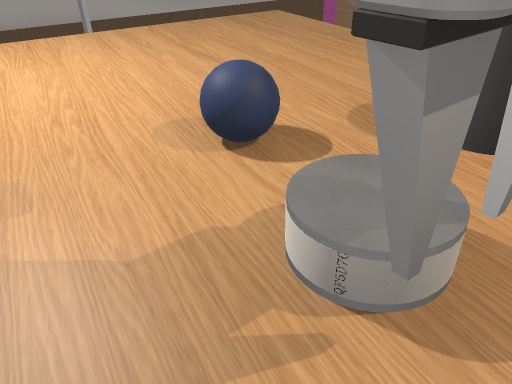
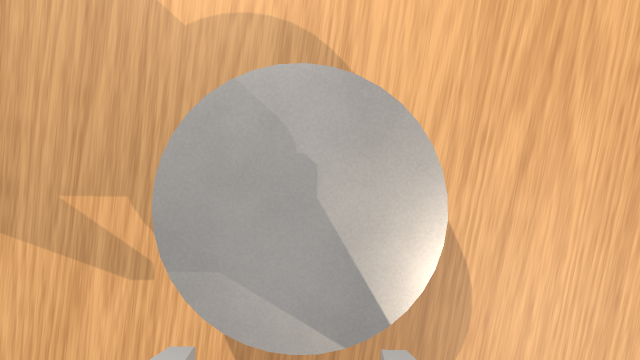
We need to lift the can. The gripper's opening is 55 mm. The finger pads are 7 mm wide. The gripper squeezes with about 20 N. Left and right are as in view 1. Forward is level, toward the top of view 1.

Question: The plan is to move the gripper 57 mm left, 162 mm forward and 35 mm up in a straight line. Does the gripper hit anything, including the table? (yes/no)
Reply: no
